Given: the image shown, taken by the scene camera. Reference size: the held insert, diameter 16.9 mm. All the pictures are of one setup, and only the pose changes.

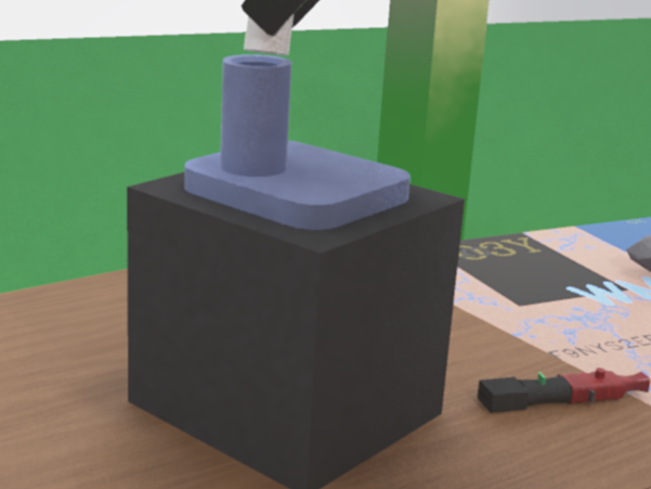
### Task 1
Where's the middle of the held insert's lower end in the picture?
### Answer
[266, 52]
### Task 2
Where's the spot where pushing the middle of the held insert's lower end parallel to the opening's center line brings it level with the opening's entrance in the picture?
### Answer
[265, 68]

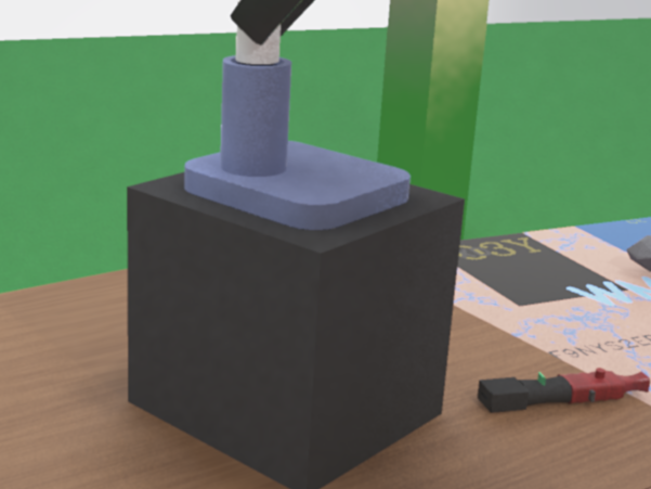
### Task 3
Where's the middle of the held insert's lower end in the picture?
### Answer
[257, 60]
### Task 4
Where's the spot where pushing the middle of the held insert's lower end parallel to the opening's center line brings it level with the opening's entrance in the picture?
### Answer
[257, 61]

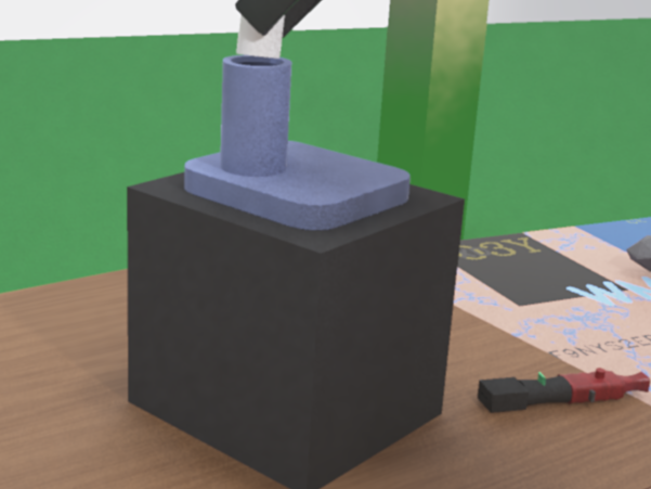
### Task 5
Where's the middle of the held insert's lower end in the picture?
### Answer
[257, 56]
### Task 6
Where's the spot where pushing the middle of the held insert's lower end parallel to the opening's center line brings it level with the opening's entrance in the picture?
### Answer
[257, 61]

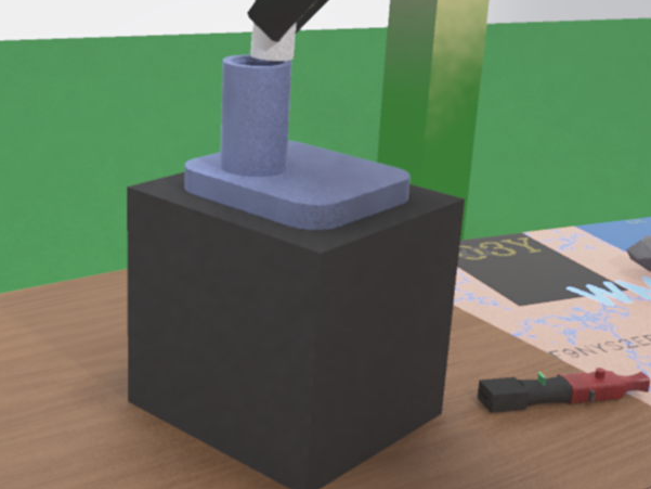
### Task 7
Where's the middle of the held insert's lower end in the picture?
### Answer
[271, 56]
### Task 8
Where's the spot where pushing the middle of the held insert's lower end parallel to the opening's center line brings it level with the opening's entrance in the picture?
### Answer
[271, 58]
